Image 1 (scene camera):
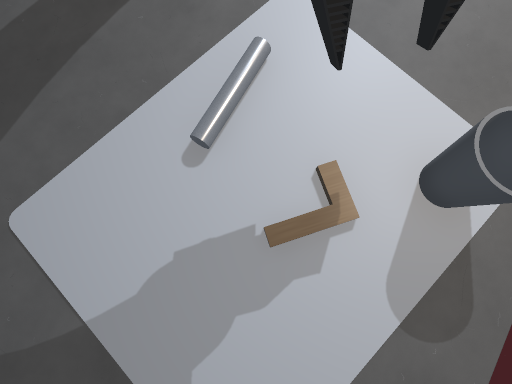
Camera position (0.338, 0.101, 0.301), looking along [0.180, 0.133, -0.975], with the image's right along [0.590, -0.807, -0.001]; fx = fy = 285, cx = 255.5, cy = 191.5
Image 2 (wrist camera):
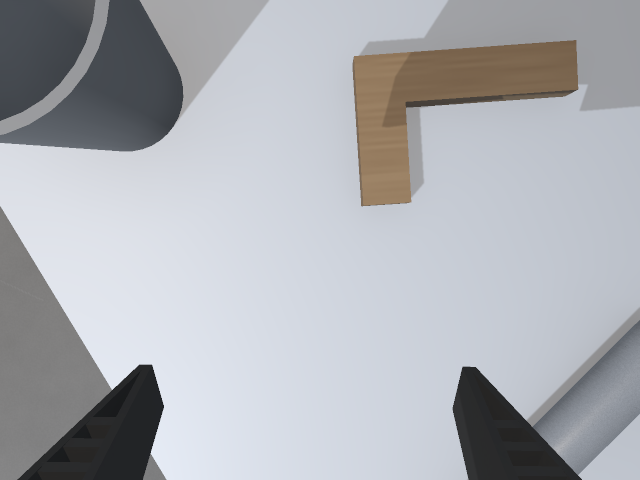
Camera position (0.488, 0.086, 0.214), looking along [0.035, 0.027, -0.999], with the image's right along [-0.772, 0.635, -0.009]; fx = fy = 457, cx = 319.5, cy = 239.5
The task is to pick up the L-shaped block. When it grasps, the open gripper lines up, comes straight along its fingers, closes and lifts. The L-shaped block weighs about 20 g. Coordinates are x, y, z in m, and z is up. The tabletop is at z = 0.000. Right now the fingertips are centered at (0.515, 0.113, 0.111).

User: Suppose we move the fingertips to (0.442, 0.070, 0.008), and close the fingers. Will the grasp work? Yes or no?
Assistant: Yes

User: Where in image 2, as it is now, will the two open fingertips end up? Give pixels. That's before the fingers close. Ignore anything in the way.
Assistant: (304, 126) and (457, 126)
